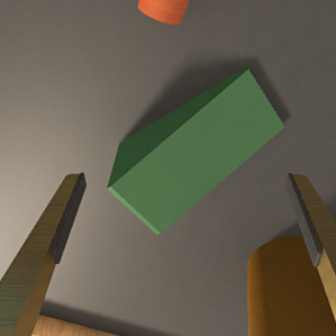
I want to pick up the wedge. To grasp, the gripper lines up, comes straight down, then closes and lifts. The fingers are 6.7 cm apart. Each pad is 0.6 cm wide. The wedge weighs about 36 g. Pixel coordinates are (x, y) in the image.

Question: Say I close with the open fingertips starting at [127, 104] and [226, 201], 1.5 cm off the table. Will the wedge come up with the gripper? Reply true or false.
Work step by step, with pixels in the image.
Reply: Way in: clear.
The fingers overlap it by 0.7 cm from their tips.
Width at the pads: 3.3 cm
Once gripped, the pads press on it head-on.
Weight: about 36 g
Center of mass: [182, 156], 0.2 cm horizontally from the middle of where it's gripped
The pads can hold that.
Answer: true
